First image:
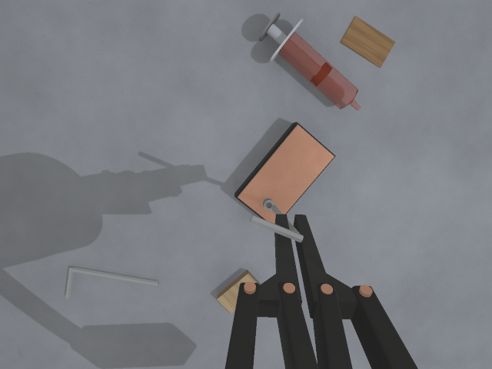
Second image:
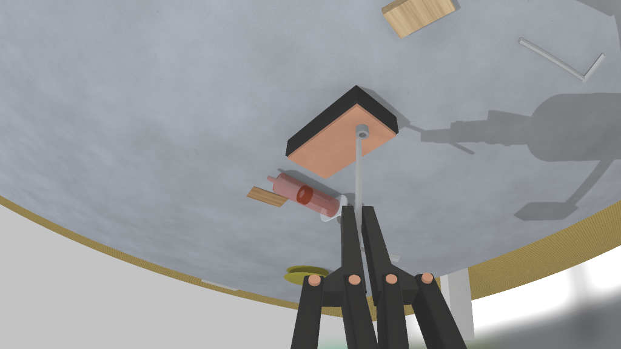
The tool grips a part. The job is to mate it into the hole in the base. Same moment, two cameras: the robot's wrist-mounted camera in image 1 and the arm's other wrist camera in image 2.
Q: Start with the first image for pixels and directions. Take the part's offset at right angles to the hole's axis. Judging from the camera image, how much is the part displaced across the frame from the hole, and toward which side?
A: 2.5 mm toward the right

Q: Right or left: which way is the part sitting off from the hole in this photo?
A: right

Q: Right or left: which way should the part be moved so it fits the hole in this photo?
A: left
